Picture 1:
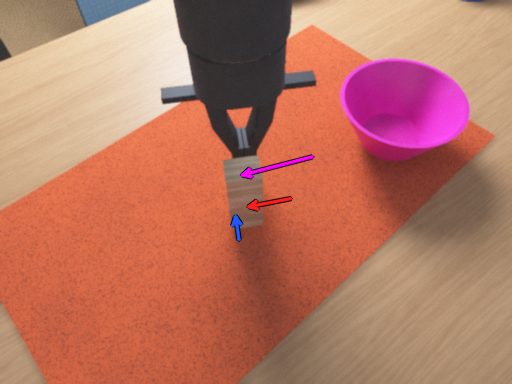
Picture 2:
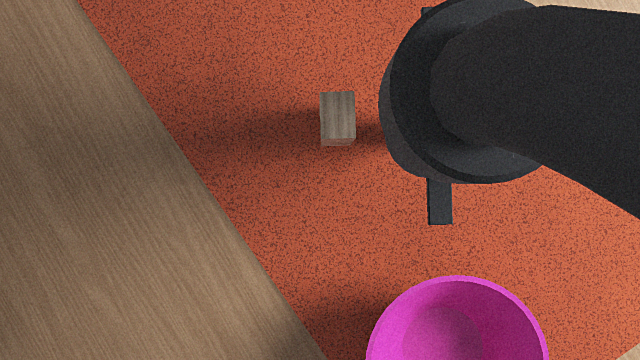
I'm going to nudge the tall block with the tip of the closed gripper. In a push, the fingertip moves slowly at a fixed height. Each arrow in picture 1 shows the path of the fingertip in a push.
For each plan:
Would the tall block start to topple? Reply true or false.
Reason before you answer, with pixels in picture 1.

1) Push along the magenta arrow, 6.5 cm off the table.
Center of mass: (244, 194)
Path: (312, 156) to (242, 174)
The push is 6.5 cm up, and the edge of the base is 1.4 cm past the center of mass.
Tipping takes table friction over about 0.2, and most tables have more.
Answer: true
